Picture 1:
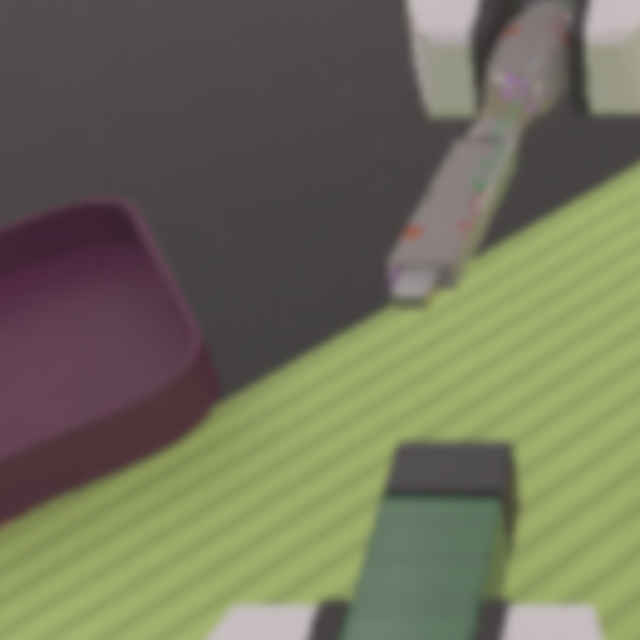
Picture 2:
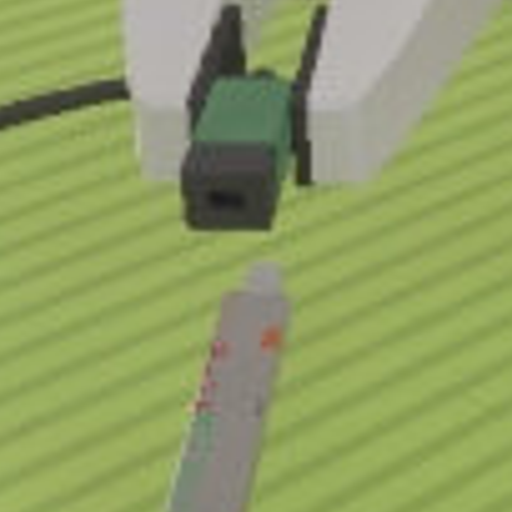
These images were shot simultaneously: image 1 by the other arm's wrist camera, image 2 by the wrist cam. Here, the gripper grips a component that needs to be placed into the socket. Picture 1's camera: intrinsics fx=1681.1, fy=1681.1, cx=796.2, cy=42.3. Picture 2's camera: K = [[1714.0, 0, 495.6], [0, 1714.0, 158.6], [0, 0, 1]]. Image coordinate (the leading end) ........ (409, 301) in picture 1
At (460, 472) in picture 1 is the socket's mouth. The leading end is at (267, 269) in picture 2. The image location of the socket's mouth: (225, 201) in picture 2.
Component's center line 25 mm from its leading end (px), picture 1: (468, 186)
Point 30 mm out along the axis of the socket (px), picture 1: (511, 255)
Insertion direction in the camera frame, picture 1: [-0.01, 0.52, -0.85]
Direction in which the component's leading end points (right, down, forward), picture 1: [-0.05, 0.36, -0.93]
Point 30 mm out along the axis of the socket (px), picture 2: (173, 356)
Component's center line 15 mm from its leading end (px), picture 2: (240, 376)
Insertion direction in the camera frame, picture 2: [0.03, -0.49, 0.87]
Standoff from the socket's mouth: 18.9 mm
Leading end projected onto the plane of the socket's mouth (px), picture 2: (292, 177)
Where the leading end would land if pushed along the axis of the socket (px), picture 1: (364, 445)
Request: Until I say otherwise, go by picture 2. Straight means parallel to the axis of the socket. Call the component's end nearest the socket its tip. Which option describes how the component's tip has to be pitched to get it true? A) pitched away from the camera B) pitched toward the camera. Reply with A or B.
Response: A
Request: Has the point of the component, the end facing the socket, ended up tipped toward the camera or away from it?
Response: Toward the camera
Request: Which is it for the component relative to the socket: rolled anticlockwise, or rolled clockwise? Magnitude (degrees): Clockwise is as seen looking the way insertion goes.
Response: Unclear from this view: probably between 13° clockwise and 23° anticlockwise. A closer look or another angle would help.
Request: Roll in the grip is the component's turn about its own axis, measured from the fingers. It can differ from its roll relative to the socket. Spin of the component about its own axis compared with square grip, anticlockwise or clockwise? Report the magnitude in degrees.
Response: Unclear from this view: somewhere between 11° clockwise and 25° anticlockwise. I'd look again from closer, or from another side.
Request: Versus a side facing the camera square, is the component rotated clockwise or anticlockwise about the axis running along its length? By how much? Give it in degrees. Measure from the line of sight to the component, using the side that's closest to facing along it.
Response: Can't tell exactly from this view: probably between 20° clockwise and 25° anticlockwise. I'd look again from closer, or from another side.
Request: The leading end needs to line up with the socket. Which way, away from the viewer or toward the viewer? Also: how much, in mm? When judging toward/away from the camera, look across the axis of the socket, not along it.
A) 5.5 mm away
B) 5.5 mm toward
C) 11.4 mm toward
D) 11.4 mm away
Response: A
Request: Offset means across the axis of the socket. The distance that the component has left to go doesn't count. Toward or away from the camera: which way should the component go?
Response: Away from the camera
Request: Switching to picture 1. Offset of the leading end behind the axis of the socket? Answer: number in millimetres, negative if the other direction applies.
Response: -0.7
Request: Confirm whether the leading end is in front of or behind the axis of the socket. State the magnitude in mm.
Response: 0.7 mm in front
